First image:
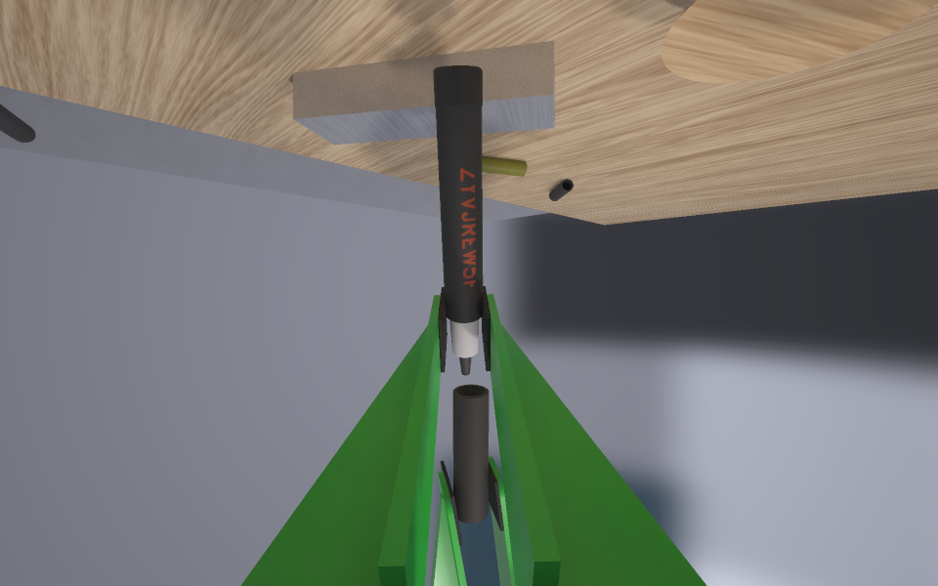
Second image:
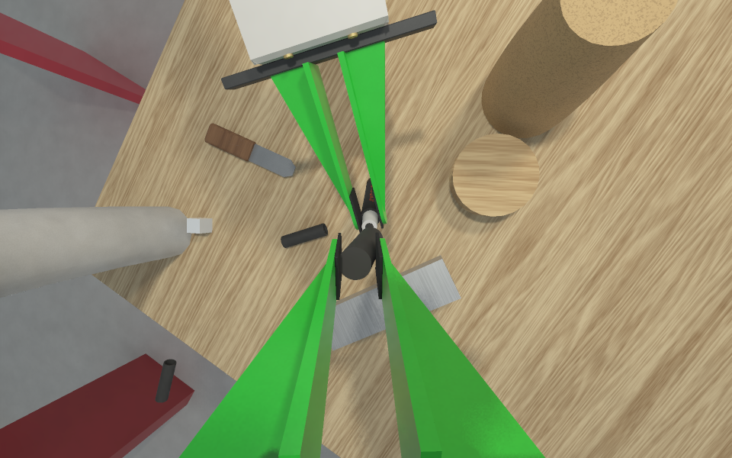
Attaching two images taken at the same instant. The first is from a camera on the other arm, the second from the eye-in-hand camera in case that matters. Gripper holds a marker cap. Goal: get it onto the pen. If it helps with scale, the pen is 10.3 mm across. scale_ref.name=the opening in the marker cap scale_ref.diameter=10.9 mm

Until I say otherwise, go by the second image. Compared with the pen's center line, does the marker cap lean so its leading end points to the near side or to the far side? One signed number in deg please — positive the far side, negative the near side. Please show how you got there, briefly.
Leading end at [370, 239]
30 mm back along its center line: [362, 252]
If it were straight, that would be at [368, 268]
The difference has a component of 13.9 px to the near side
At about 1.85 px/mm, that's 13.9 / 1.85 = 7.5 mm
Its rear end leans asin(7.5 / 30) = 14° that way, so its leading end points to the far side
=> +14
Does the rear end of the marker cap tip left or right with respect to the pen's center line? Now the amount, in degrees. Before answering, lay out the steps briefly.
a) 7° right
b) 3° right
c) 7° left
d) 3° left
Leading end at [370, 239]
30 mm back along its center line: [362, 252]
If it were straight, that would be at [368, 268]
The difference has a component of 7.4 px left
At about 2.15 px/mm, that's 7.4 / 2.15 = 3.4 mm
Its rear end leans asin(3.4 / 30) = 7° that way, so its leading end points right
=> c
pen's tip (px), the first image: [465, 372]
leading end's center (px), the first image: [470, 390]
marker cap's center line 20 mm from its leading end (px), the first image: [470, 440]
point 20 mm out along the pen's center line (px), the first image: [466, 416]
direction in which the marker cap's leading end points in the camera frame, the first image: [0.00, -0.99, -0.13]
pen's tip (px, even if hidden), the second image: [368, 233]
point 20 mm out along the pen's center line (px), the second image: [366, 250]
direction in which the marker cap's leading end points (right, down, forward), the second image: [0.15, -0.17, 0.97]
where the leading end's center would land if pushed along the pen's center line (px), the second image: [371, 233]
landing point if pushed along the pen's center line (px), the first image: [470, 372]
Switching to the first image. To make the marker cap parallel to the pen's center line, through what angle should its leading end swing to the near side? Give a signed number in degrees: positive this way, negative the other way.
+16
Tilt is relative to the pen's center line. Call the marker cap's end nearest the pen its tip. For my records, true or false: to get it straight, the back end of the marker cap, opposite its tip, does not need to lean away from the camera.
False
